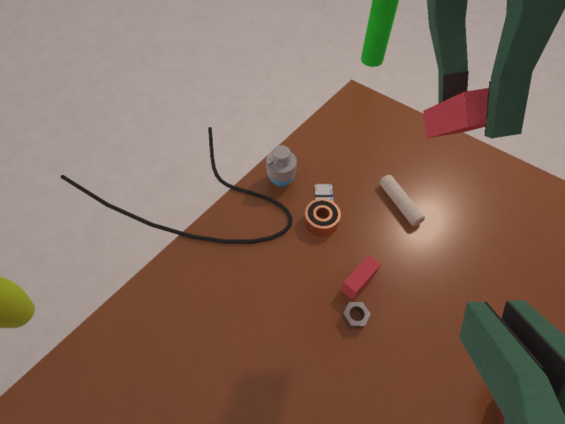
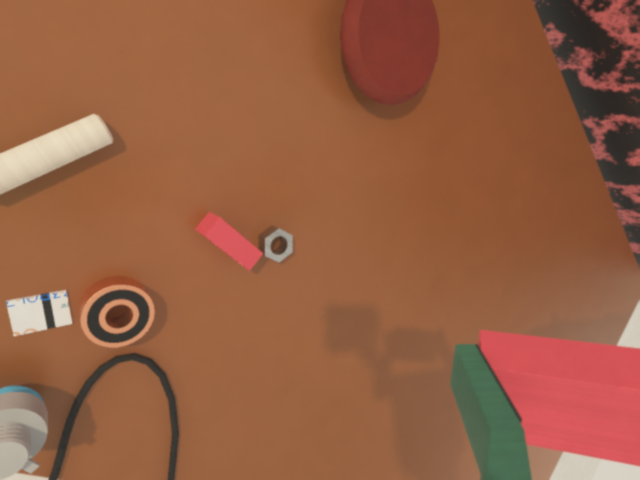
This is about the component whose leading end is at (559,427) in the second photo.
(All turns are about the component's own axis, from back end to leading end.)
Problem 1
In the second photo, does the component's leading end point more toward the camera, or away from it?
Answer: away
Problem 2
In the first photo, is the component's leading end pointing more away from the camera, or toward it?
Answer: toward
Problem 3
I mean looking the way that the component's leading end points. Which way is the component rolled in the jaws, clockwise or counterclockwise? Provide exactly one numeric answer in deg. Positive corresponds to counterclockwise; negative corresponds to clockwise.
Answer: -19
